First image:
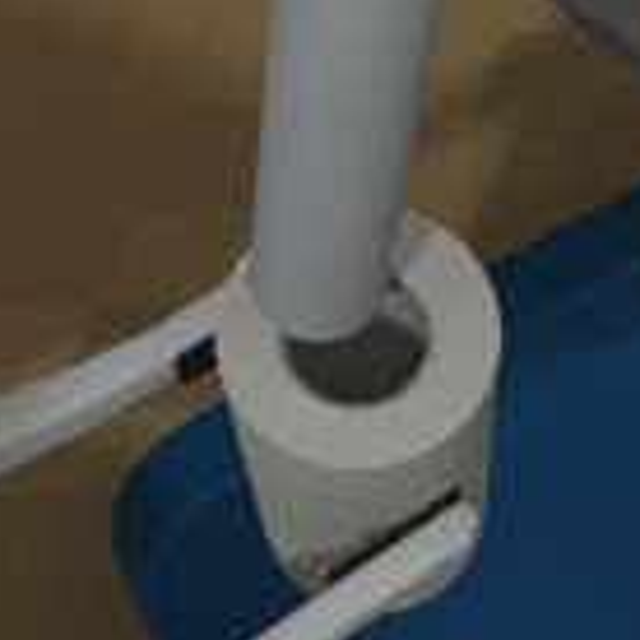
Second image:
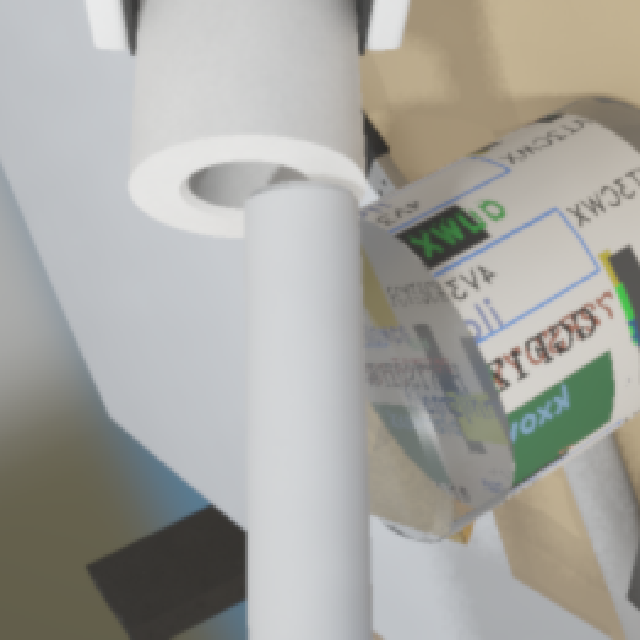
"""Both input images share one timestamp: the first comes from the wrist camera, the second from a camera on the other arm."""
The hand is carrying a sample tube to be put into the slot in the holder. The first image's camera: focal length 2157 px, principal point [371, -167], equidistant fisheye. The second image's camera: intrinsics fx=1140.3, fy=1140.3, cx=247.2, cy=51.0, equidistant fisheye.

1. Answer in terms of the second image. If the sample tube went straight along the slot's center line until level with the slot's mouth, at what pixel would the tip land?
[300, 189]
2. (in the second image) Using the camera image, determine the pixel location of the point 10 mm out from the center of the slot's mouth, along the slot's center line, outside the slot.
[247, 266]
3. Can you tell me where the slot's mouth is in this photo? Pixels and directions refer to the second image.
[247, 191]
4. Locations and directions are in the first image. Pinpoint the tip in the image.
[316, 283]
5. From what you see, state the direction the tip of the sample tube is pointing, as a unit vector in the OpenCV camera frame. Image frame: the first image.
[-0.08, 0.61, 0.79]
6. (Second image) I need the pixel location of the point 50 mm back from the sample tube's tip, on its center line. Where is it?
[310, 614]
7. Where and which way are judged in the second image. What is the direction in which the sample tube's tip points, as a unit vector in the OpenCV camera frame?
[-0.01, -0.91, 0.42]
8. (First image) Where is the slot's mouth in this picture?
[357, 332]
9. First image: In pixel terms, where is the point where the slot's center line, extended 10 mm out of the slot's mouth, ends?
[354, 298]
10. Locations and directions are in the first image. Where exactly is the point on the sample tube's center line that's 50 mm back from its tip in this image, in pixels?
[354, 20]
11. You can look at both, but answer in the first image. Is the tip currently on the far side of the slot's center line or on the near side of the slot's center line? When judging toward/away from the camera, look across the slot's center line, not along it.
Far side
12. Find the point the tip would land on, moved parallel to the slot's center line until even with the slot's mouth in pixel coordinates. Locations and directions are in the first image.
[317, 286]
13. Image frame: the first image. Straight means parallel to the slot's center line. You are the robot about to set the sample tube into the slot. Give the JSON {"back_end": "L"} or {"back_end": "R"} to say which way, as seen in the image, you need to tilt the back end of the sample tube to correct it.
{"back_end": "L"}
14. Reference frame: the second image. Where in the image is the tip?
[301, 197]
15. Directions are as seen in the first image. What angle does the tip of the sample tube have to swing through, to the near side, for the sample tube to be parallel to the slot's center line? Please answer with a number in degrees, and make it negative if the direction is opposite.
-4.4
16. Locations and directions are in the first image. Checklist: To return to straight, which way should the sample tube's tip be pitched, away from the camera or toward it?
The tip should be pitched 4.4° away from the camera.
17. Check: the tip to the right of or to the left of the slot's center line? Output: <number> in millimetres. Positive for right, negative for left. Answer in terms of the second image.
7
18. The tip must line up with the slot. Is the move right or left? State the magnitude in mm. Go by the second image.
Left, 7 mm
